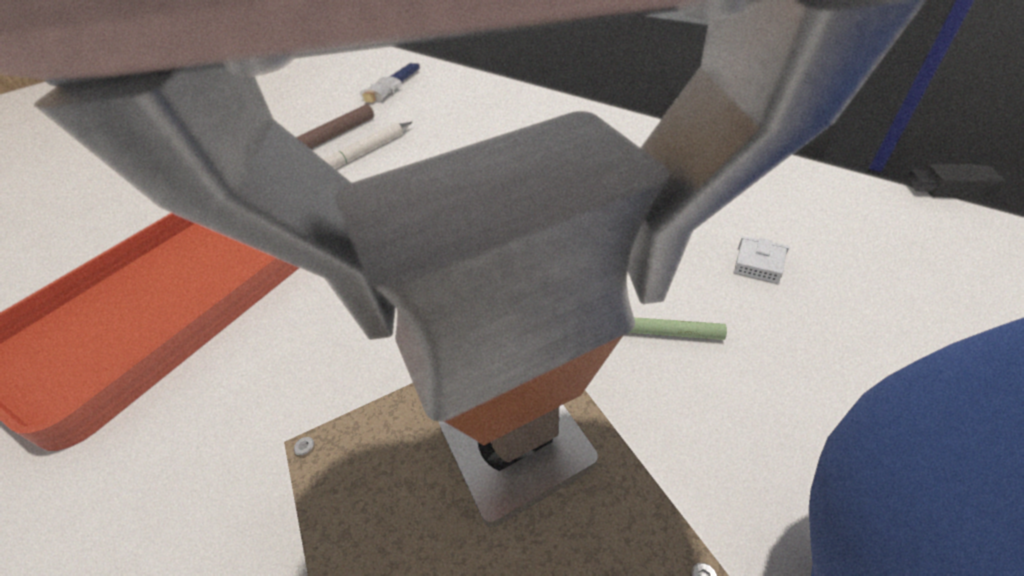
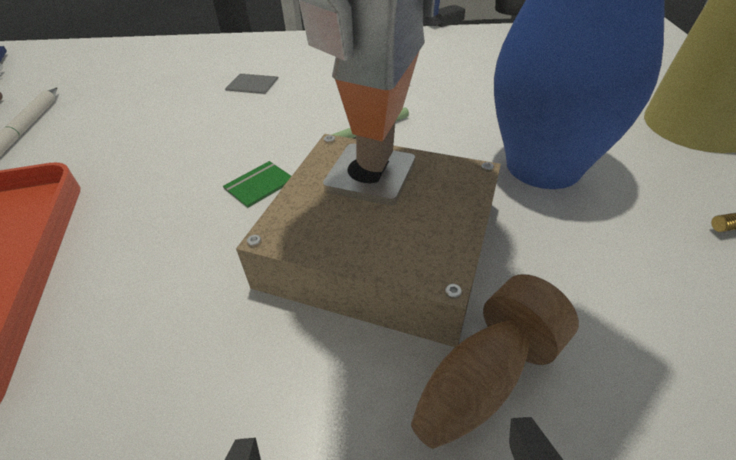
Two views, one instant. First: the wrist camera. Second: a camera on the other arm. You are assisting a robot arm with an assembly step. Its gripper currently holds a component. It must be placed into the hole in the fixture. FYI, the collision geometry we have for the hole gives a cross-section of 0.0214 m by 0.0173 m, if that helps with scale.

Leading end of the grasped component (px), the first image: [524, 433]
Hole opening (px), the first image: [514, 437]
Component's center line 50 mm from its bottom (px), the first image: [513, 321]
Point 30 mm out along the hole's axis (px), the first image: [506, 375]
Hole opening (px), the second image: [370, 168]
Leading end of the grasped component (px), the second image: [376, 159]
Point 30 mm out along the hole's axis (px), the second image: [367, 110]
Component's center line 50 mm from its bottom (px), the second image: [381, 52]
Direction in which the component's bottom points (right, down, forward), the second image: [-0.02, 0.68, 0.73]
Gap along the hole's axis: 4.6 mm
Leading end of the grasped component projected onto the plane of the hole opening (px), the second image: [376, 167]
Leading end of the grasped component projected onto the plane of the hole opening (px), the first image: [525, 441]

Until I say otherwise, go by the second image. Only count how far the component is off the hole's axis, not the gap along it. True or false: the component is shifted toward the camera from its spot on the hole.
False

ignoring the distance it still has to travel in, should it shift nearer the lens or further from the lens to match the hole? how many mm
nearer the lens, 0.9 mm

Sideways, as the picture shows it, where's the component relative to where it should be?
Too far right

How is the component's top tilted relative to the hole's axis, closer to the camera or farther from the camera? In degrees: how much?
Closer, 2°
